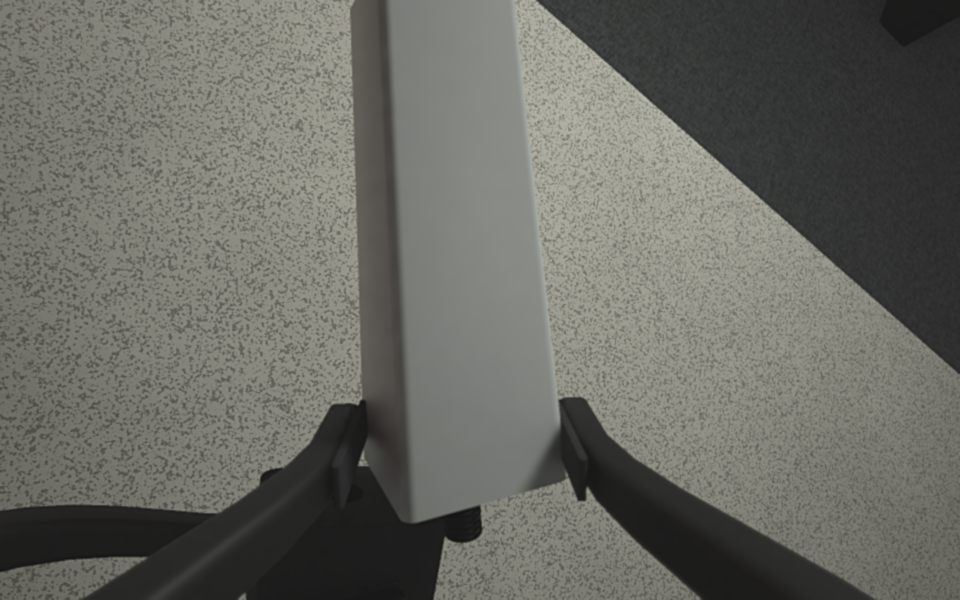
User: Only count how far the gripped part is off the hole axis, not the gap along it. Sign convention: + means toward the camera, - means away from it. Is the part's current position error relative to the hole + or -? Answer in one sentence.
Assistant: The error is +.

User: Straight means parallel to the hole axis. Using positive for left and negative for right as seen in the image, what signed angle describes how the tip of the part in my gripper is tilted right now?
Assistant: -13°

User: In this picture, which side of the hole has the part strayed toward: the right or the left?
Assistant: It has strayed toward the right.

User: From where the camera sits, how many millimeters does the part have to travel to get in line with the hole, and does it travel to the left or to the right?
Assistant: 25.7 mm, to the left

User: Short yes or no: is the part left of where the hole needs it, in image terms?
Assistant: No
